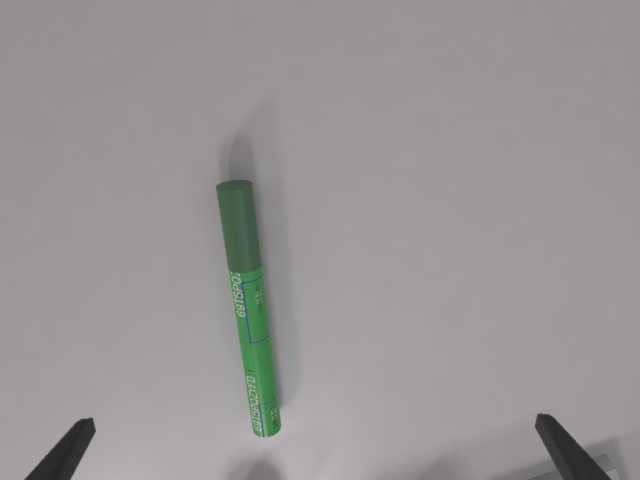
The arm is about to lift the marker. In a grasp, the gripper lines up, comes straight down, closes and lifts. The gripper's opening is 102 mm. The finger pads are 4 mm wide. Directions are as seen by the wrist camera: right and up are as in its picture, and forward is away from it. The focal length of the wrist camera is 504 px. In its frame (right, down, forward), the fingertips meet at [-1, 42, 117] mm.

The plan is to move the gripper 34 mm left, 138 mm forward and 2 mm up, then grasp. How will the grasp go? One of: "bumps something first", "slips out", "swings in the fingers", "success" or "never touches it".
success

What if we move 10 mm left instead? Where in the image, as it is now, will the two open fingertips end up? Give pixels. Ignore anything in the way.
[49, 424] and [490, 419]
